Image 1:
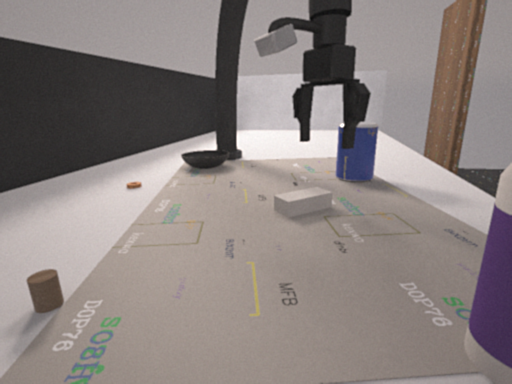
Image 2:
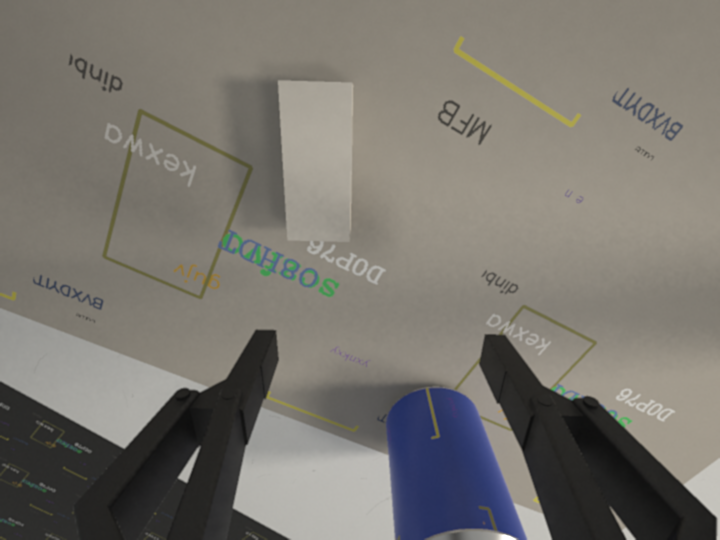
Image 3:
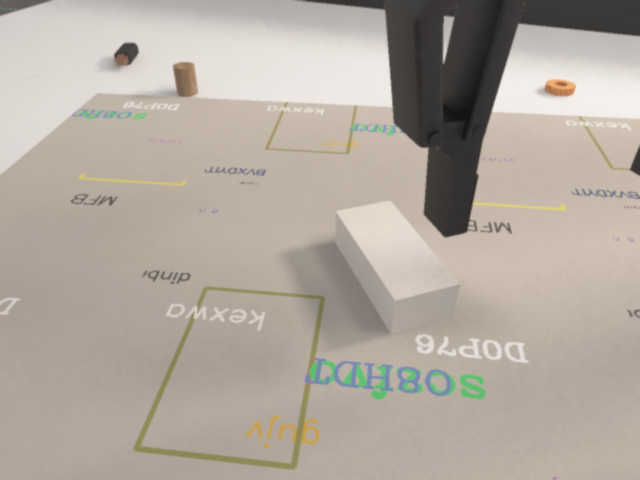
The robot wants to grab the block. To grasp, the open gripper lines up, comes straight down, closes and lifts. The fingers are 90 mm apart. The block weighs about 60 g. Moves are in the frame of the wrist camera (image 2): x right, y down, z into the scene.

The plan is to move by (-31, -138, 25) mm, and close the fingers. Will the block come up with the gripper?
No.

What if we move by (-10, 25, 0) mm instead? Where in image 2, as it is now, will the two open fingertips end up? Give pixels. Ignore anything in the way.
(255, 401) and (459, 405)

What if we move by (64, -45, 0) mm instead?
(423, 242) and (626, 247)

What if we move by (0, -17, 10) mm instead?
(282, 305) and (474, 309)

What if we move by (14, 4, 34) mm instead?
(318, 339) and (486, 343)

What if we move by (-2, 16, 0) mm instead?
(272, 382) and (476, 386)

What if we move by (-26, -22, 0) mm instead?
(219, 294) and (423, 298)

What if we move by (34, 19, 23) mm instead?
(355, 373) and (533, 377)

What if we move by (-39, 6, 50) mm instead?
(230, 337) and (385, 340)
